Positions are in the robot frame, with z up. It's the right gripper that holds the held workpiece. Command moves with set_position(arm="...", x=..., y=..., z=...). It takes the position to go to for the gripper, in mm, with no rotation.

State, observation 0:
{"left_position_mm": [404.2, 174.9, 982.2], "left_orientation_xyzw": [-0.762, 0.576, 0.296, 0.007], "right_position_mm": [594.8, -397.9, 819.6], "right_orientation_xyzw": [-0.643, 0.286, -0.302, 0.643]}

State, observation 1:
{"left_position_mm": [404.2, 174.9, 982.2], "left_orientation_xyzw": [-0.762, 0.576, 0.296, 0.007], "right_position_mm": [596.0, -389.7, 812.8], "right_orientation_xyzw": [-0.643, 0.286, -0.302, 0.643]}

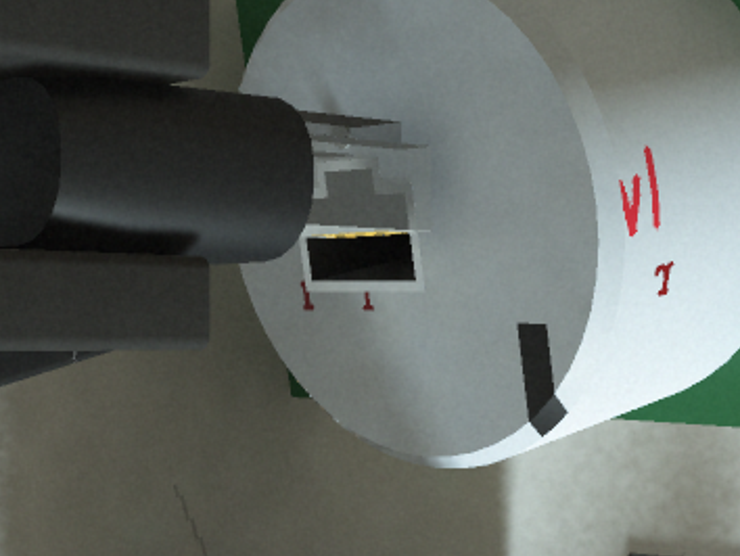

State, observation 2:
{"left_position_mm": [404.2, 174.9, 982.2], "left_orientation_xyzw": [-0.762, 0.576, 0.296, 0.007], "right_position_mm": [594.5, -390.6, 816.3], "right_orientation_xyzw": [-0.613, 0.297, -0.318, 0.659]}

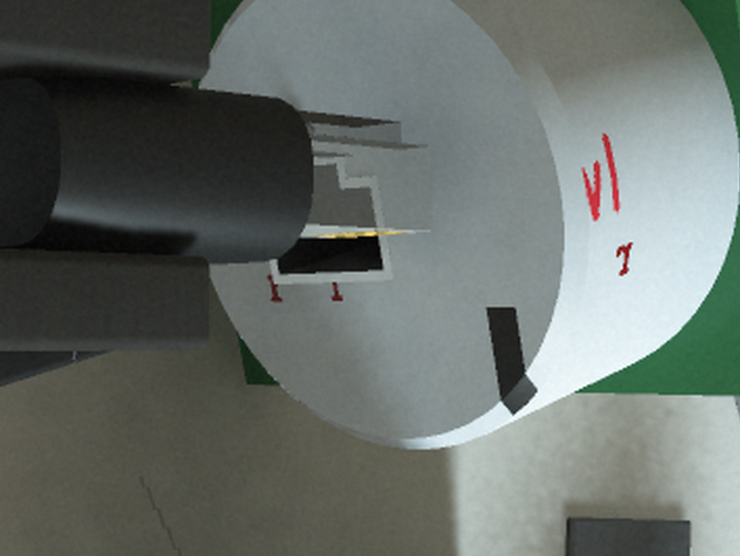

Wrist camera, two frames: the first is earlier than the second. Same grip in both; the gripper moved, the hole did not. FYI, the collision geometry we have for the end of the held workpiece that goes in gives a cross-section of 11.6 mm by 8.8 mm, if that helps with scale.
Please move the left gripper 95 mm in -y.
set_position(arm="left", x=404.2, y=79.9, z=982.2)

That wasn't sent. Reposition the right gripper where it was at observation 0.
set_position(arm="right", x=594.8, y=-397.9, z=819.6)
